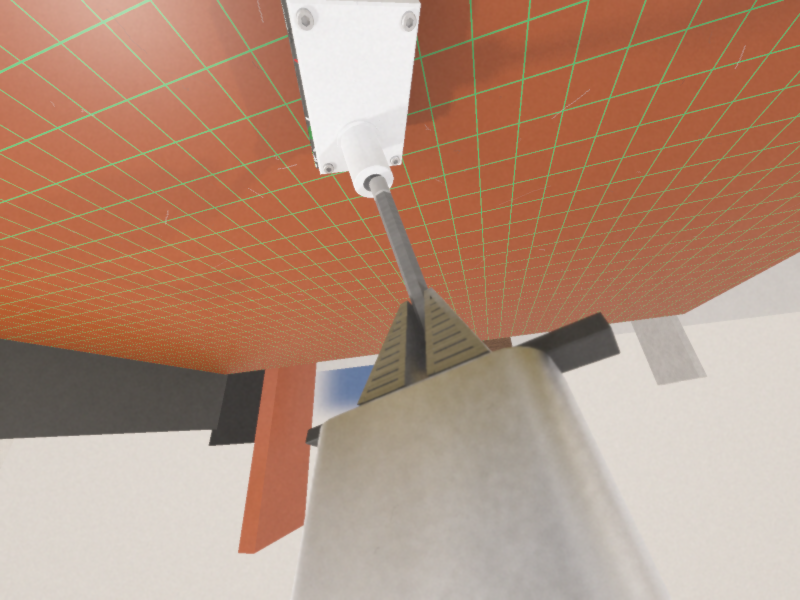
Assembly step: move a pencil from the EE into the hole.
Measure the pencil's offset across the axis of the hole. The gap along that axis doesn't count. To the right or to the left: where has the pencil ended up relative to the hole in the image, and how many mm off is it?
To the right, 1.8 mm
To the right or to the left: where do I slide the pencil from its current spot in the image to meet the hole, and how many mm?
To the left, 1.8 mm
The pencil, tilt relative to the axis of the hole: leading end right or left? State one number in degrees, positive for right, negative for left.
0
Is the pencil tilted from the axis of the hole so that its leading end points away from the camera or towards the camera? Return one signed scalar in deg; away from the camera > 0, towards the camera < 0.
0
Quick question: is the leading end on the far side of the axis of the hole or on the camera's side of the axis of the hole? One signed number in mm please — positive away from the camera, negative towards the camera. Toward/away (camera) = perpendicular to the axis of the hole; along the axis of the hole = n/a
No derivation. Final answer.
0.0
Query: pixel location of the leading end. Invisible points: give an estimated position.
(377, 181)
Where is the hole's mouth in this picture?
(374, 182)
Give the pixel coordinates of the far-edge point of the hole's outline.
(377, 190)
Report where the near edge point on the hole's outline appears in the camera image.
(371, 174)
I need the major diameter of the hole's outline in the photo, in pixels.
23 px
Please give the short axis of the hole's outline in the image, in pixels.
17 px
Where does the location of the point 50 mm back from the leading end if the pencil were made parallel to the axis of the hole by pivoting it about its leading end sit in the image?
(404, 253)
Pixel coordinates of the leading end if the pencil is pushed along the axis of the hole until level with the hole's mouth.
(377, 181)
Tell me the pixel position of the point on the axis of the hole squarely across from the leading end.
(374, 183)
